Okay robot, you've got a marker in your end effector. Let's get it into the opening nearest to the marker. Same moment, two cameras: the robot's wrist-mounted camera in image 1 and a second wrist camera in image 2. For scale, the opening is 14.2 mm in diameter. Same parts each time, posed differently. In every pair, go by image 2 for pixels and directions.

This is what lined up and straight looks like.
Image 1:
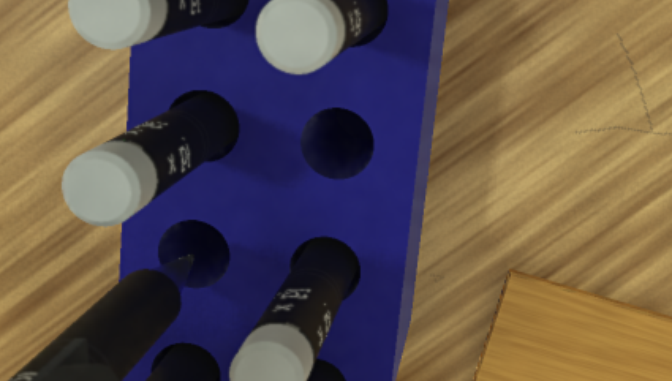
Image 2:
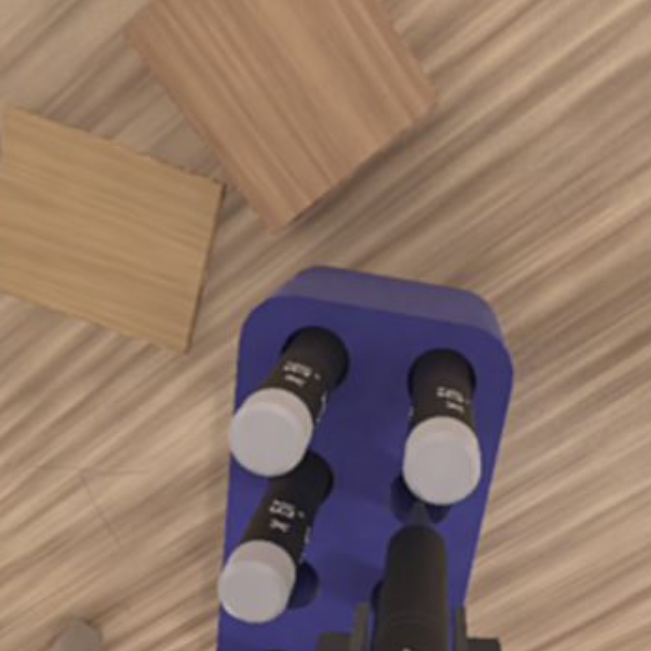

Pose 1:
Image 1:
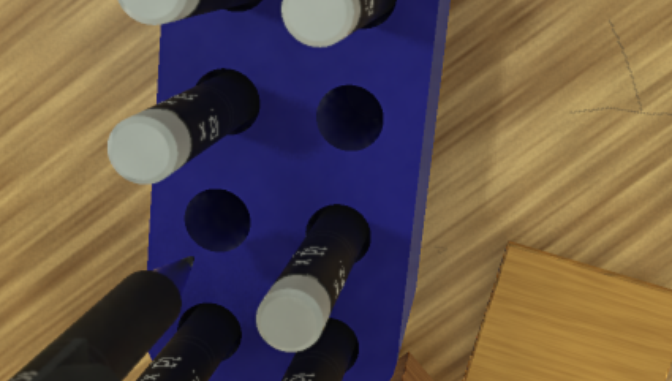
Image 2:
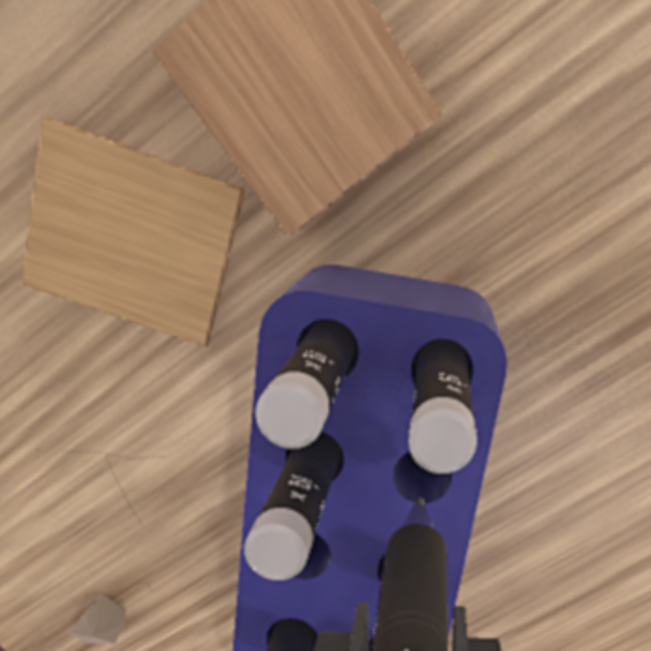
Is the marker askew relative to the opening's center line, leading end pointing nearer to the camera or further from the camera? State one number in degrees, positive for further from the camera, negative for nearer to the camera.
-0.2
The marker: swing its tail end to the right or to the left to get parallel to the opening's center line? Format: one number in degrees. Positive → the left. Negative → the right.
0.0
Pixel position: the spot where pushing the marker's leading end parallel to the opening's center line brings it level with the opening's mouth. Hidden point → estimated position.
[421, 467]
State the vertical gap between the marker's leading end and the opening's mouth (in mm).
19 mm

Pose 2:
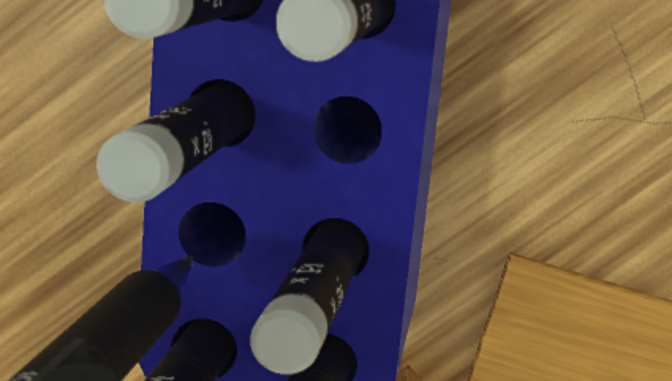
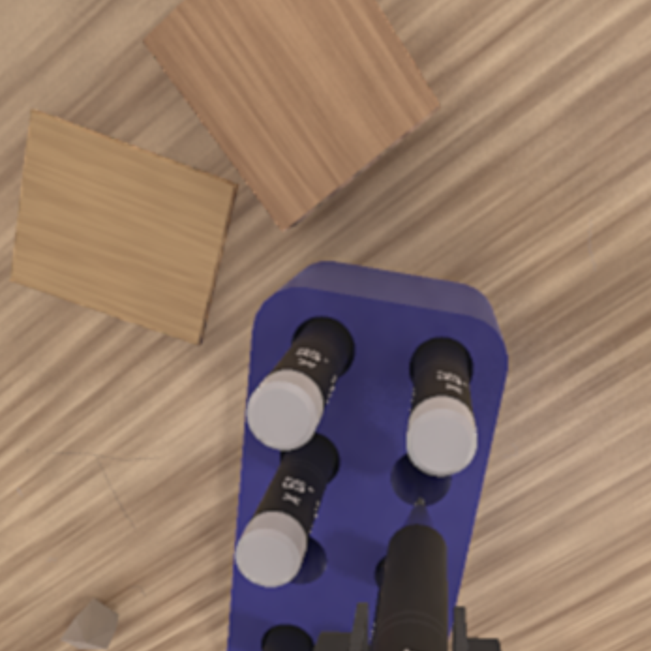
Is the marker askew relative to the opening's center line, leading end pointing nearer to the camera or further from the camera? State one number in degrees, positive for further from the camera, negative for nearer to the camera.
-0.2
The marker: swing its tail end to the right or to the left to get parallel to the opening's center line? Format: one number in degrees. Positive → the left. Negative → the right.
-0.1
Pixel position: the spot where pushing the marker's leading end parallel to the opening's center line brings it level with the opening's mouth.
[421, 476]
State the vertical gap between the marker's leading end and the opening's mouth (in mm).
14 mm

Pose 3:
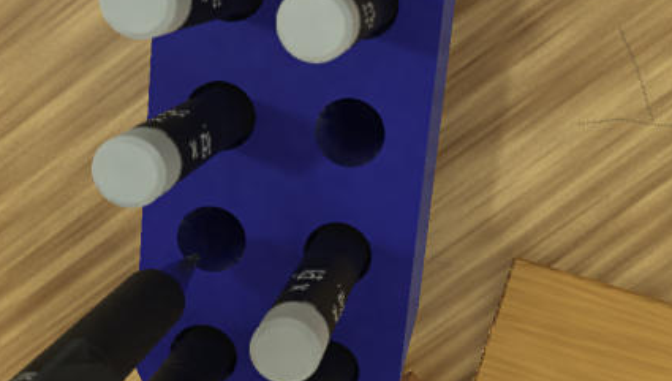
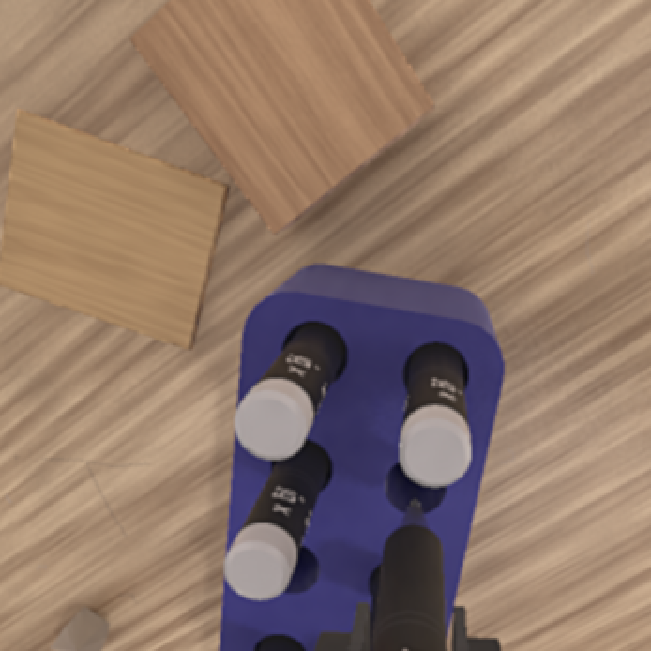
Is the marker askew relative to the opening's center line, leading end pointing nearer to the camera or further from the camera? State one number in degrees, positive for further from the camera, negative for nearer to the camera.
+0.1
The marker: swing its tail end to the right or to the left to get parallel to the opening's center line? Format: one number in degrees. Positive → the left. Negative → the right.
+0.6
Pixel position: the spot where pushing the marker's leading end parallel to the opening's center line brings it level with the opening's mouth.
[416, 484]
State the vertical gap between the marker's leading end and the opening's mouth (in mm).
10 mm

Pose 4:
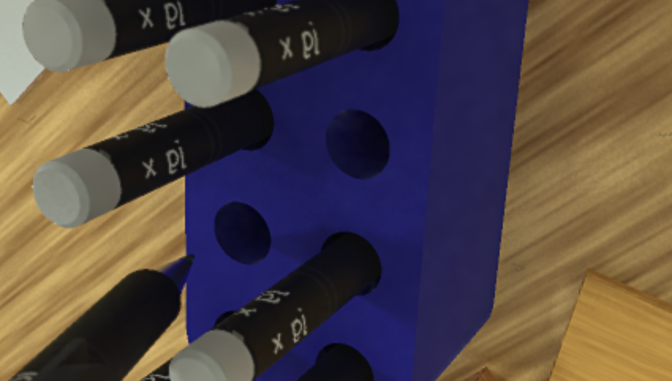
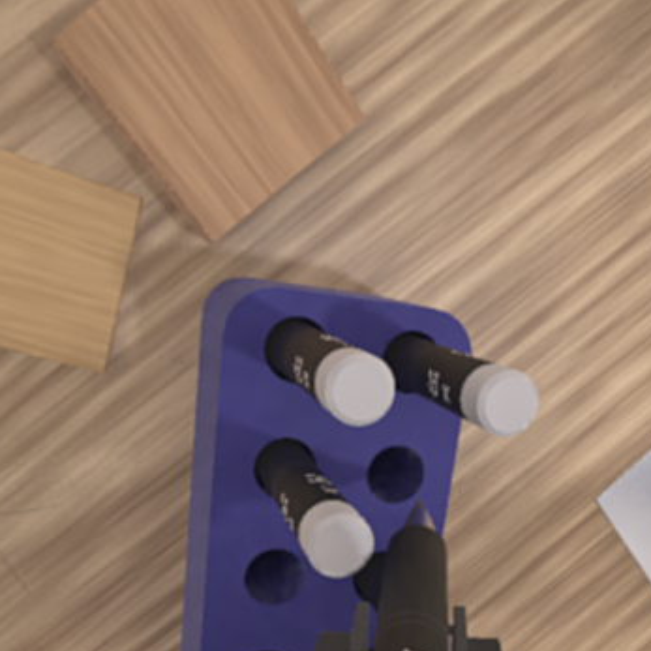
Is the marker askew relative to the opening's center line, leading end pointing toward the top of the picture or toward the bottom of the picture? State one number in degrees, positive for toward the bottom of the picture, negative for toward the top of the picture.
-4.9
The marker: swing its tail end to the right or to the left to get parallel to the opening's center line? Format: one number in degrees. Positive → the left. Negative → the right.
-20.9
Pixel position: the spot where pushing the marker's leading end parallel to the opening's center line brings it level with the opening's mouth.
[395, 480]
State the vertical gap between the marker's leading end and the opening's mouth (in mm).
17 mm
